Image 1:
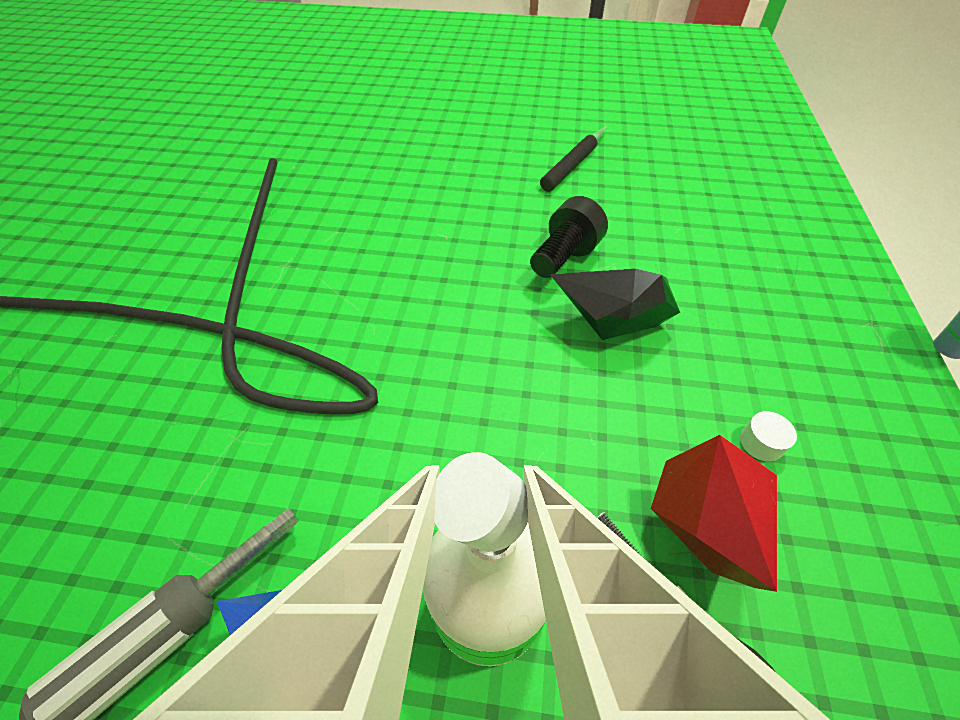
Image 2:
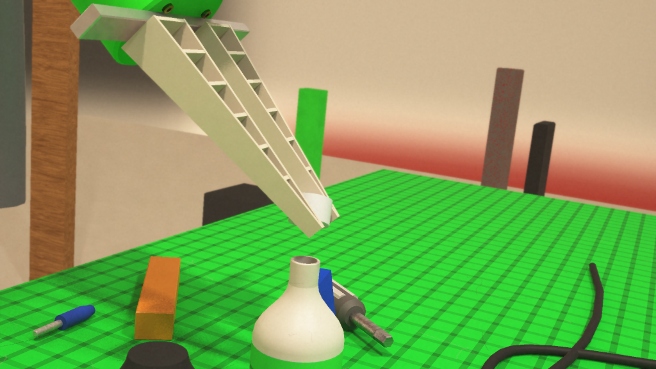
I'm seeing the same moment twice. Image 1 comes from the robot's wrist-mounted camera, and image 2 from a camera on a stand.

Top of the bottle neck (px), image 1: [491, 533]
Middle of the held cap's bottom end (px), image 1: [493, 508]
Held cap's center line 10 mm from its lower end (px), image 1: [471, 496]
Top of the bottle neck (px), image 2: [305, 259]
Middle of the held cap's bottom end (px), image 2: [308, 224]
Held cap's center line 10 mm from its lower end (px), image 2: [311, 201]
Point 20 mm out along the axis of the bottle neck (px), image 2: [309, 215]
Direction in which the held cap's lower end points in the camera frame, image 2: [-0.13, 0.95, -0.28]
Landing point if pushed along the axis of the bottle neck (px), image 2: [305, 260]
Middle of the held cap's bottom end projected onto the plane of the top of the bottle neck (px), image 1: [491, 533]
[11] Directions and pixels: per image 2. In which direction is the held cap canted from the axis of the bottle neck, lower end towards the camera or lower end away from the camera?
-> Towards
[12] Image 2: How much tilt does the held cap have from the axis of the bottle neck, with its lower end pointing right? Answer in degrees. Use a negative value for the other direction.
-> -3
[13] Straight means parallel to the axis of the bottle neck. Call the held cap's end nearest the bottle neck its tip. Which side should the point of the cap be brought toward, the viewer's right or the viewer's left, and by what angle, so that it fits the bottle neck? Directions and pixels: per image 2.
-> The viewer's right, 3°
